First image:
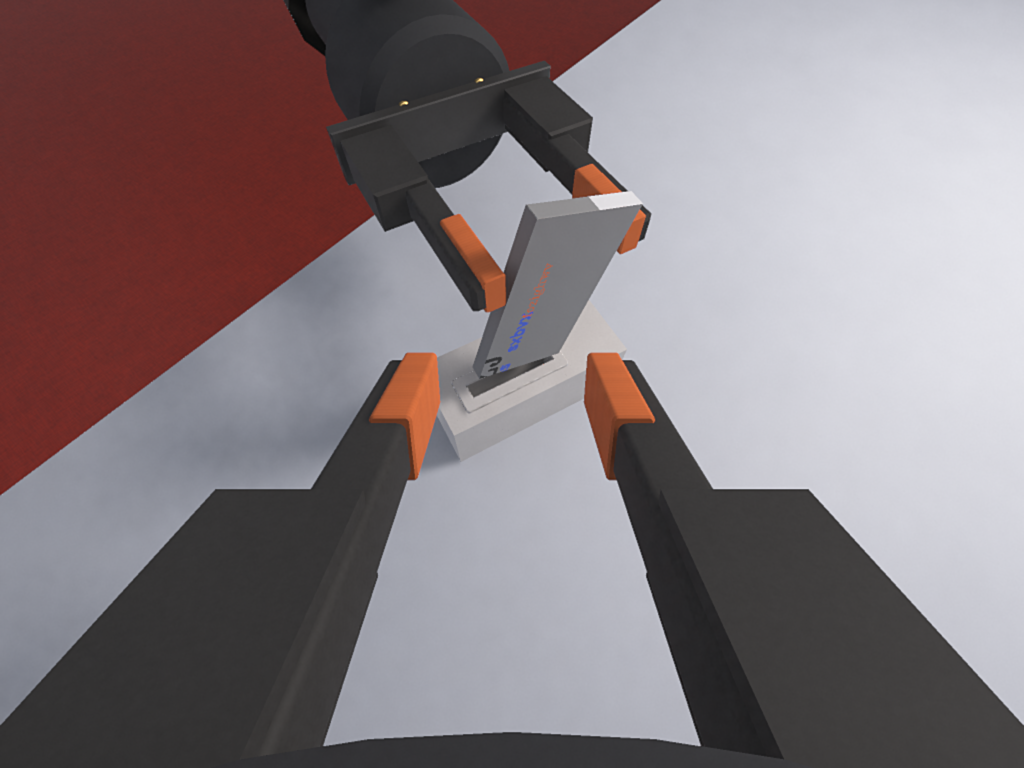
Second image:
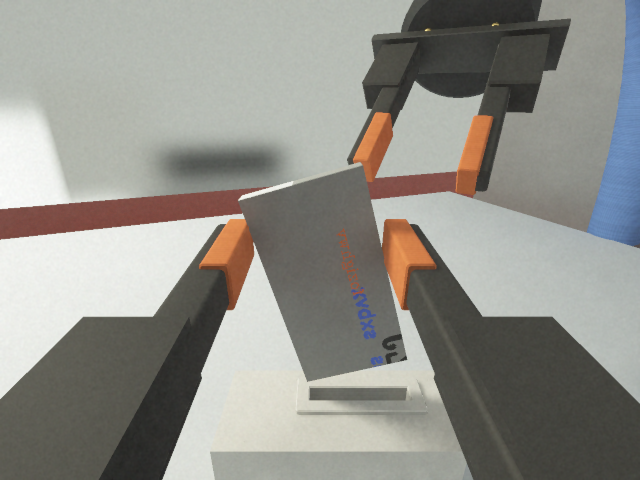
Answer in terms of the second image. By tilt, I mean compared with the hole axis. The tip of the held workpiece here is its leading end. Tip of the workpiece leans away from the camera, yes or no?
Yes
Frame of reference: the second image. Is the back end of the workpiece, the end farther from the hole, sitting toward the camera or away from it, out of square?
Toward the camera
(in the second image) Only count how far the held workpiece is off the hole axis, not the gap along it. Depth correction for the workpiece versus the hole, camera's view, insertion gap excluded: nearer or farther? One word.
nearer
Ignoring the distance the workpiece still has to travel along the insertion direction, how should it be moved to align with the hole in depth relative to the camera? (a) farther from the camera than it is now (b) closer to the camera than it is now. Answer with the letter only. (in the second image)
b
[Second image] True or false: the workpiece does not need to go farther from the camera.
True
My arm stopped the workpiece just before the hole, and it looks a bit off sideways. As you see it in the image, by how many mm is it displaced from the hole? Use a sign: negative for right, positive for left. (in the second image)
+2 mm
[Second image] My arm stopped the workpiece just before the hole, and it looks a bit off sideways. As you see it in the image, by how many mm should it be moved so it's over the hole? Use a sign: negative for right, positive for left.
-2 mm
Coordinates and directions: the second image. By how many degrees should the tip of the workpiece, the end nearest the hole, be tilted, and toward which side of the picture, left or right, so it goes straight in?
16° to the left
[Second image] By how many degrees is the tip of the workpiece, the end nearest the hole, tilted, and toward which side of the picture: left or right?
16° to the right
